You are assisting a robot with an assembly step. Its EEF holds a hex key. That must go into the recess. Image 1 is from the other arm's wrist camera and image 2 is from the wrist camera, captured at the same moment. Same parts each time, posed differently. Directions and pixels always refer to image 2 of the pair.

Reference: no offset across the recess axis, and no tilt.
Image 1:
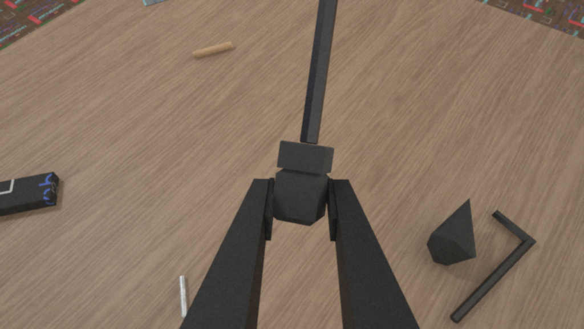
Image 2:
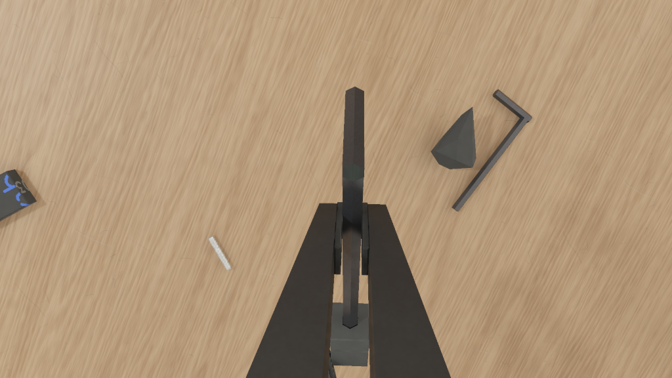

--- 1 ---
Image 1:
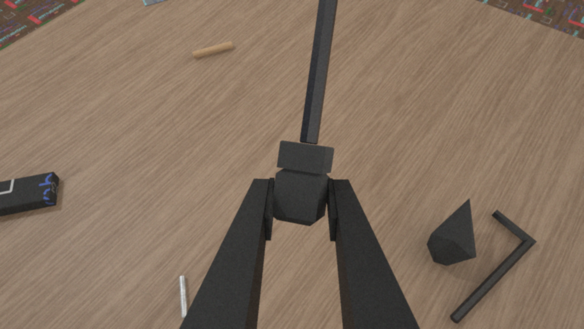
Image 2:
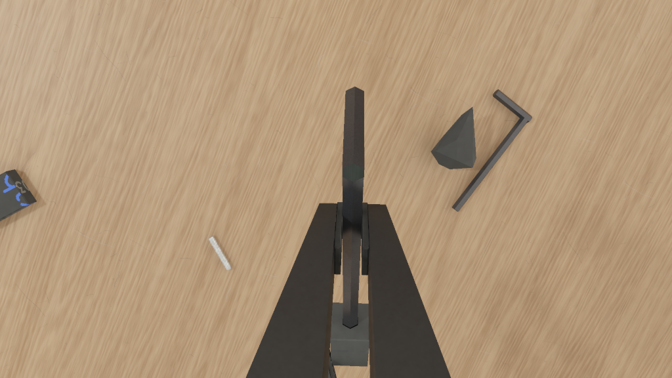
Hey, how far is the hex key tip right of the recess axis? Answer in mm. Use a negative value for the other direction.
0
